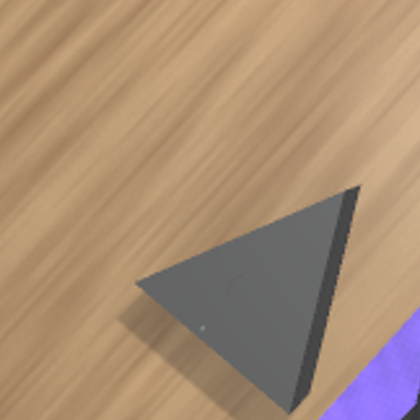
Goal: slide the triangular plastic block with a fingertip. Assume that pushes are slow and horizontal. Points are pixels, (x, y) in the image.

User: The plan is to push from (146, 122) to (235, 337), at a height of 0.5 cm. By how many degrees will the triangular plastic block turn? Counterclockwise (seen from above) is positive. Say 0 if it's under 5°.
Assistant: 64
